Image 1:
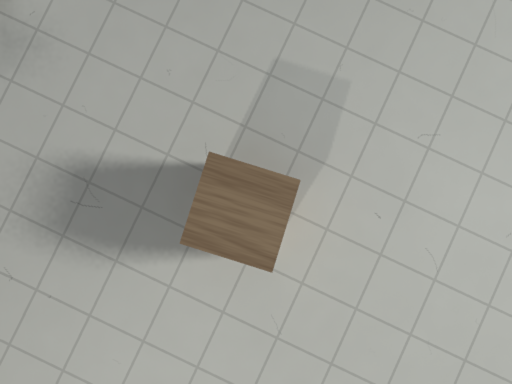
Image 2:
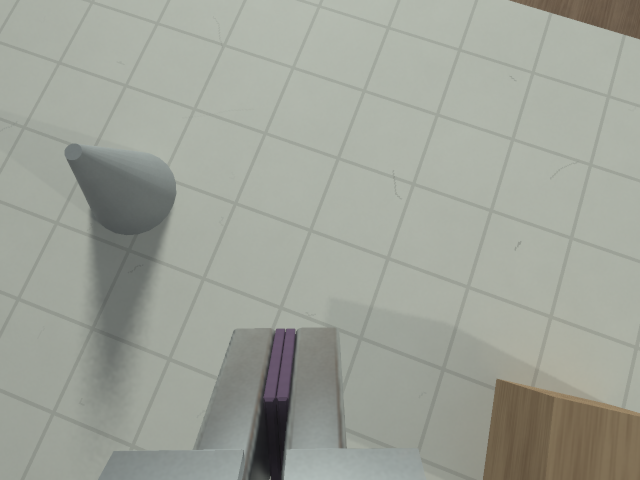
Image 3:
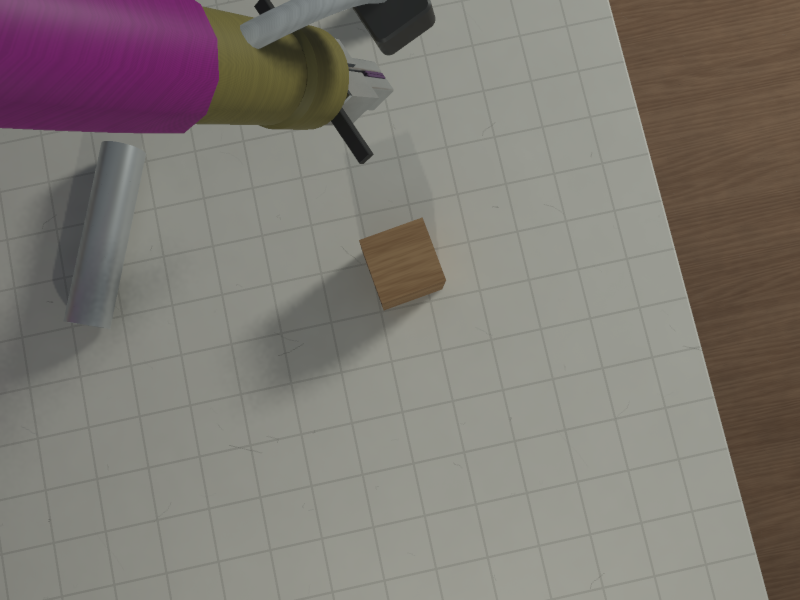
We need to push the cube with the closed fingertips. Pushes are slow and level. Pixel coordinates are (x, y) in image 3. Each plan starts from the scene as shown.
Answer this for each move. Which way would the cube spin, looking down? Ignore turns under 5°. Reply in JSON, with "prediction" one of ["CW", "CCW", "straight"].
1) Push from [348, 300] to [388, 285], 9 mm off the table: {"prediction": "CCW"}
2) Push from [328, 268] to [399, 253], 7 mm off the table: {"prediction": "CW"}
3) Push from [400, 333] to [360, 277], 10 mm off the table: {"prediction": "CW"}
